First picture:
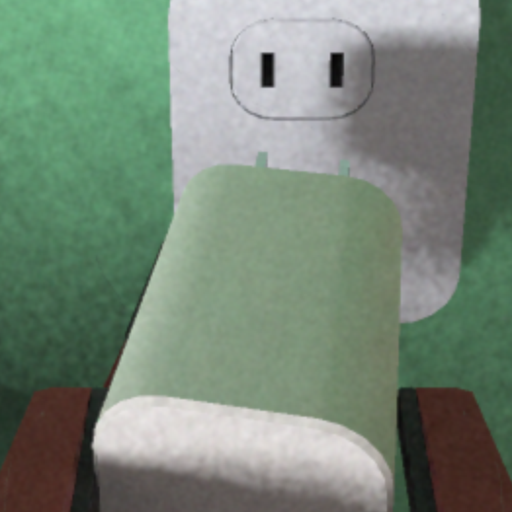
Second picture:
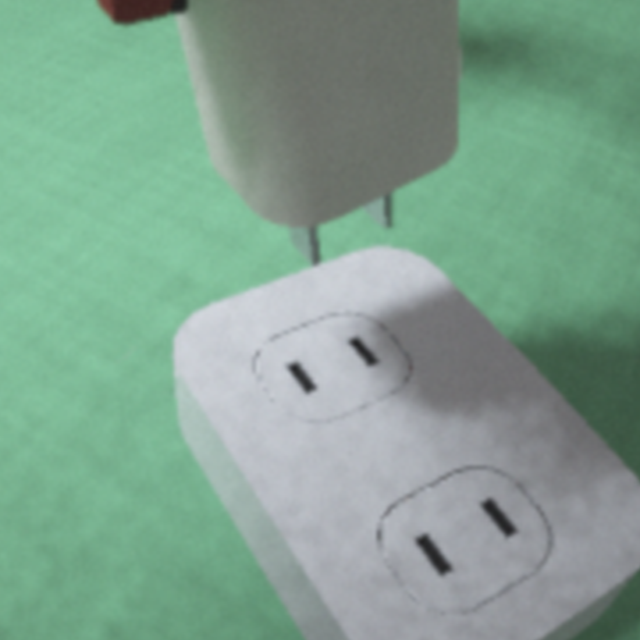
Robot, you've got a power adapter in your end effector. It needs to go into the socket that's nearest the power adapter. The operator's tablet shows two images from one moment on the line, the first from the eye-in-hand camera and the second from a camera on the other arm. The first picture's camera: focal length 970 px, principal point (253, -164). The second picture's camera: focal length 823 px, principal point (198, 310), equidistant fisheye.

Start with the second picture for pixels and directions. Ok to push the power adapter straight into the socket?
No. Swing the power adapter's tail end 8° to the right and 5° away from the viewer, pivoting on its tip. Shift the power adapter 0.8 mm to the right and 0.7 mm away from the viewer. Then slide it straight in.
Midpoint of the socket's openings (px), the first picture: (302, 70)
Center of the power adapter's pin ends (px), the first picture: (304, 171)
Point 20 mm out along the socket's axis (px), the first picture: (307, 135)
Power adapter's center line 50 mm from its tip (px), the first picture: (249, 458)
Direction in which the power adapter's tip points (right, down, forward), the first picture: [0.17, -0.29, 0.94]
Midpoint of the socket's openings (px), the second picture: (333, 364)
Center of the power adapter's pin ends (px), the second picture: (342, 236)
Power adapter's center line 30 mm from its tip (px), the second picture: (324, 64)
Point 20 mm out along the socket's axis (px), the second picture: (343, 279)
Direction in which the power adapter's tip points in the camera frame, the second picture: [0.19, 0.65, 0.74]
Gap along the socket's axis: 29.4 mm
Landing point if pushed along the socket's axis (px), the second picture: (327, 366)
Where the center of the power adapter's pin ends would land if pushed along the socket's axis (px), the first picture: (296, 70)

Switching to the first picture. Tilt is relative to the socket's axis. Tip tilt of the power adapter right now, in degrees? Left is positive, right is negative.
-9°

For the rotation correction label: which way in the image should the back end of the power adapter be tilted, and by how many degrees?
Right, 9°
